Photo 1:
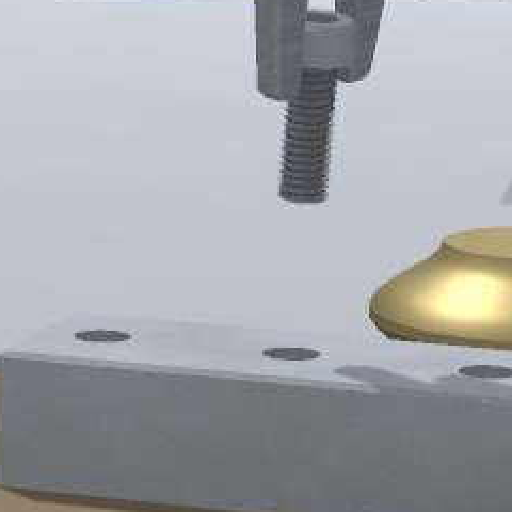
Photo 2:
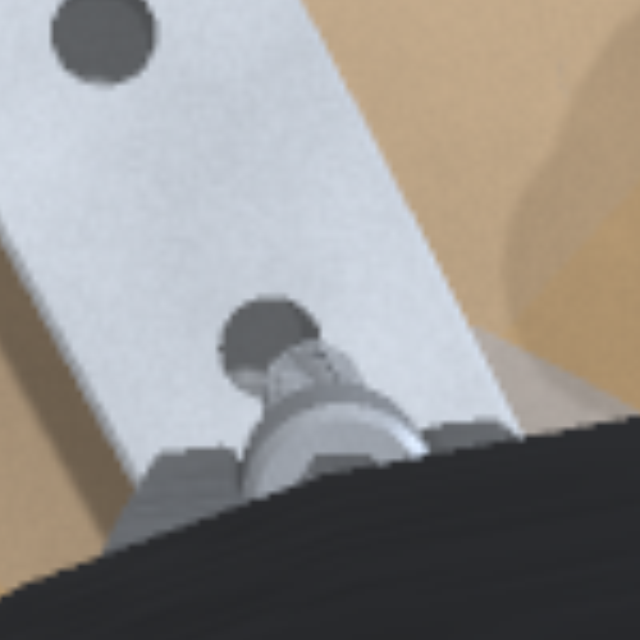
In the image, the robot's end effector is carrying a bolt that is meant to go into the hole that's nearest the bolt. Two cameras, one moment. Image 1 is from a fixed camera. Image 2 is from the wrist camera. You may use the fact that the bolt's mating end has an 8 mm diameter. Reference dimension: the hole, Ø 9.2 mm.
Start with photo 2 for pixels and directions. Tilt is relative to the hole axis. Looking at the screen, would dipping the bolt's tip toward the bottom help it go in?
Yes
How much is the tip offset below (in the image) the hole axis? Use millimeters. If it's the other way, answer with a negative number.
+1.0
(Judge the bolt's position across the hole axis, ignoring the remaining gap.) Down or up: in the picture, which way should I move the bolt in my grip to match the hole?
up
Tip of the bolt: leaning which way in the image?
Right
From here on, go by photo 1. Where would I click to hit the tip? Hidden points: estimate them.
[302, 196]
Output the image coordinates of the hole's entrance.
[291, 353]
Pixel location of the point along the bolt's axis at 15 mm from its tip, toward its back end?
[310, 104]
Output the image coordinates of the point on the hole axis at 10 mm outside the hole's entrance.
[293, 291]
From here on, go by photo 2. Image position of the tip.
[311, 391]
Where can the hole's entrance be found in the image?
[270, 348]
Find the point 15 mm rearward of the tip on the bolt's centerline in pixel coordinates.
[326, 443]
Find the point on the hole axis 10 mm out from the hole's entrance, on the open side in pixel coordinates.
[284, 359]
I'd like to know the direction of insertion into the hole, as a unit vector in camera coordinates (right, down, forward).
[-0.09, -0.17, 0.98]
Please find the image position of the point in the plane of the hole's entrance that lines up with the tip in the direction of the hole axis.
[274, 359]
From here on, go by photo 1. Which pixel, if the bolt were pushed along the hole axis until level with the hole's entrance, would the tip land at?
[297, 354]
